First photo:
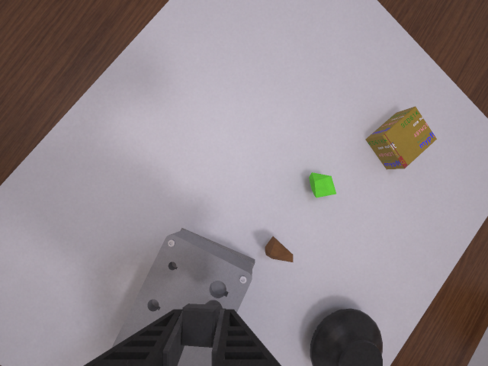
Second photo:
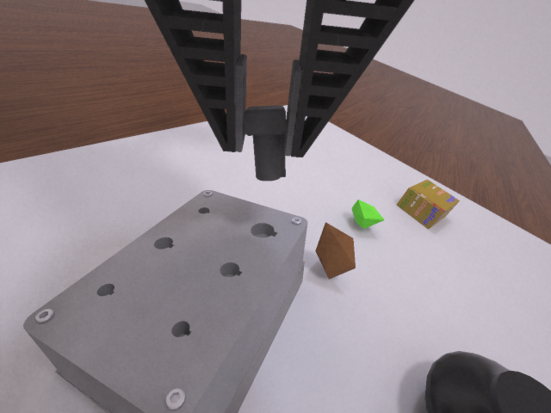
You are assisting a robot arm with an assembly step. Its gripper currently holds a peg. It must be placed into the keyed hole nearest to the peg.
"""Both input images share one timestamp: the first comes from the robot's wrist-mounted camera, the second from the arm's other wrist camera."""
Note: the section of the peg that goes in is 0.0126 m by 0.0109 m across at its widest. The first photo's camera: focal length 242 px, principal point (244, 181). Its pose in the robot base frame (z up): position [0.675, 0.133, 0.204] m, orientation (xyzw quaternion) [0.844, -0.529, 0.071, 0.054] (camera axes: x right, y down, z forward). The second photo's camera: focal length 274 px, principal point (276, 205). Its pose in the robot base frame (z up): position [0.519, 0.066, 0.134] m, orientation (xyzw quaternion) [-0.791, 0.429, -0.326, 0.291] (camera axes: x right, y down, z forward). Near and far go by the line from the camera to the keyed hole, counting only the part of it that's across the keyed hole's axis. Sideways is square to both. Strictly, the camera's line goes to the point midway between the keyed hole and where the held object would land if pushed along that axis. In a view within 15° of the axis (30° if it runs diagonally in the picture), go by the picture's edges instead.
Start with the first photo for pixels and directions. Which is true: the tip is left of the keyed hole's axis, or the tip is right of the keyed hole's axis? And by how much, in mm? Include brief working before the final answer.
Tip at (213, 310), keyed hole at (217, 289)
Gap along the axis ≈ 29.5 mm
Pushed straight in, it lands at (221, 291)
Its miss has a component of 3.9 px right
Scale that way ≈ 1.5 px/mm
Offset = 3.9 / 1.5 = 2.6 mm
Final answer: right, 2.6 mm

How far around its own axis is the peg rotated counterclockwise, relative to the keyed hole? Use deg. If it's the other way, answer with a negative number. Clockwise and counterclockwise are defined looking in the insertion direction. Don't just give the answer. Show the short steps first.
Across its tip, its midline runs from (202, 309) to (224, 311)
Matched to the keyed hole, that would run from (203, 304) to (223, 316)
So it's rolled about 25° counterclockwise
Final answer: 25

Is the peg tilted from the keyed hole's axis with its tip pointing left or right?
right

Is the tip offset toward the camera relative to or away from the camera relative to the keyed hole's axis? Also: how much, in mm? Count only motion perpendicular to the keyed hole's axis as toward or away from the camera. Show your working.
The first photo: tip at (213, 310), keyed hole at (217, 289)
The second photo: tip at (268, 177), keyed hole at (262, 229)
Let g be the gap along the axis, d the offset away from the first photo's camera, and s the offset to the right in the first photo
s ≈ 2.6 mm
In the first photo it looks 10.4 mm out along the axis: 0.35 g + 0.94 d - 0.02 s = 10.4
In the second photo it looks 22.3 mm out along the axis: 0.78 g - 0.57 d - 0.26 s = 22.3
Solving: g = 29.5 mm, d = 0.1 mm
Final answer: away, 0.1 mm

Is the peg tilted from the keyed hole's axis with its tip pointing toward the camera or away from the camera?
away

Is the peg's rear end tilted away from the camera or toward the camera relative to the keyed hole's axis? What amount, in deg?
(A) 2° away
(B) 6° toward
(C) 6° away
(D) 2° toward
B
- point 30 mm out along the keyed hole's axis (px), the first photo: (208, 308)
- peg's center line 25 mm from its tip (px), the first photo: (199, 325)
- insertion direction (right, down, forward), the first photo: [0.05, 0.09, 0.99]
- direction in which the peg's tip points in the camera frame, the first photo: [0.13, 0.24, 0.96]
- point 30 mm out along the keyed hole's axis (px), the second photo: (263, 174)
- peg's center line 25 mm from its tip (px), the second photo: (265, 115)
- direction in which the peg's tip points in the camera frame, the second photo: [0.04, 0.90, 0.42]
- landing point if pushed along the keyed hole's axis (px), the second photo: (267, 231)

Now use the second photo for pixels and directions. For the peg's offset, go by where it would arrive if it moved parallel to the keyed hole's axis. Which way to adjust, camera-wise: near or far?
Far.

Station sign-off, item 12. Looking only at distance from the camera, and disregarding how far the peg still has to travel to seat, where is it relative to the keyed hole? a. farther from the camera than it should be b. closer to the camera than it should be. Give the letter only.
b
